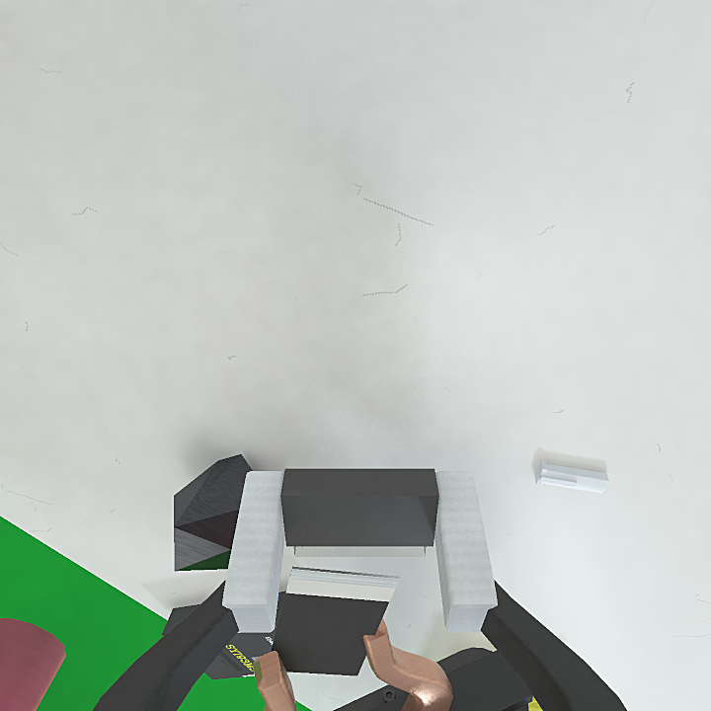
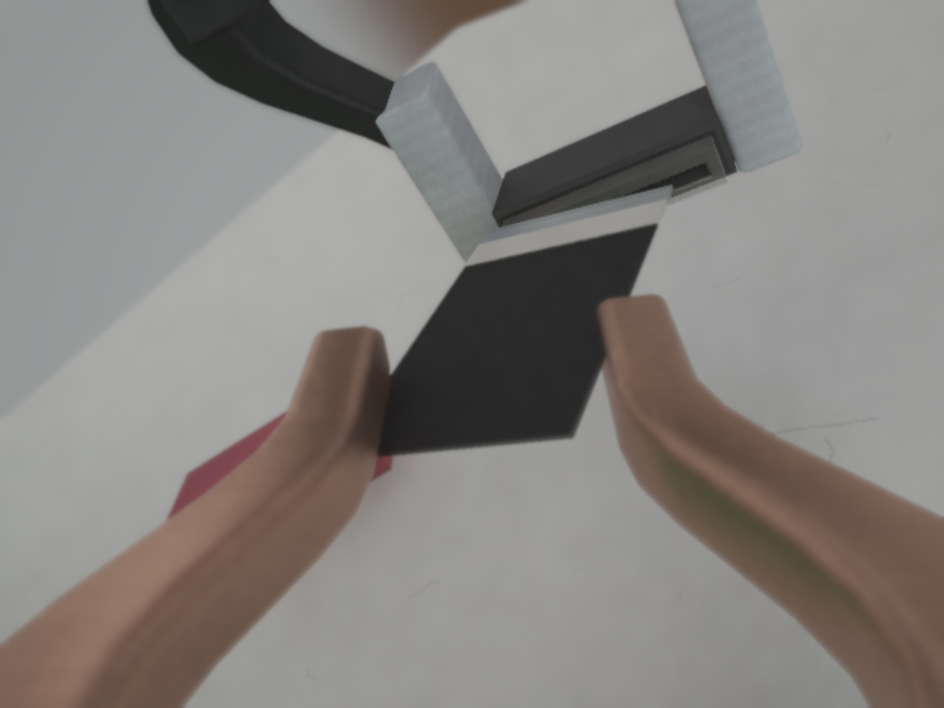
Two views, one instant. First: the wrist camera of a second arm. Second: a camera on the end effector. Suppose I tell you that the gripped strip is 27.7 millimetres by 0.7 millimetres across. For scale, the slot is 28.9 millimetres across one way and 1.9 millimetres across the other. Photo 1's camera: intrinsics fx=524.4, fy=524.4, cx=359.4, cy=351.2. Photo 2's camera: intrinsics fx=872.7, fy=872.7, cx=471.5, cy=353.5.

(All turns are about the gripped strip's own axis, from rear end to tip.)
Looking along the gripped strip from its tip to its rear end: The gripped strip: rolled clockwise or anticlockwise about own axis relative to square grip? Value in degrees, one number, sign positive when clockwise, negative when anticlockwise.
17.7
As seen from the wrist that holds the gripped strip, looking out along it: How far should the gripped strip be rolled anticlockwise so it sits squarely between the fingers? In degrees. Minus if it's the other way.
-17.7
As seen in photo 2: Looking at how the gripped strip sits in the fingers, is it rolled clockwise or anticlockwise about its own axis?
Anticlockwise
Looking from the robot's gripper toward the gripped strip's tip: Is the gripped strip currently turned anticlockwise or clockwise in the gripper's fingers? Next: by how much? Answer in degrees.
Anticlockwise, 17.7 degrees
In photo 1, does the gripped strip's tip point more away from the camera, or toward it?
Toward
